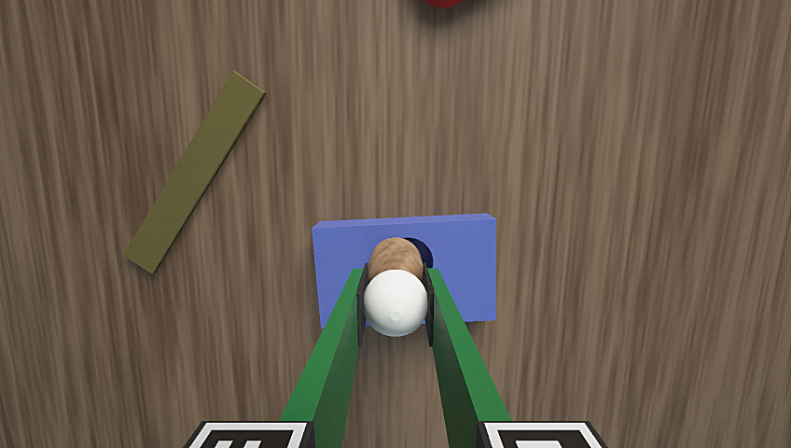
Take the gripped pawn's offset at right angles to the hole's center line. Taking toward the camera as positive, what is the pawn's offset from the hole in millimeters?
1 mm

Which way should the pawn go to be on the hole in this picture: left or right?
right

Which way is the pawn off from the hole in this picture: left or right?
left
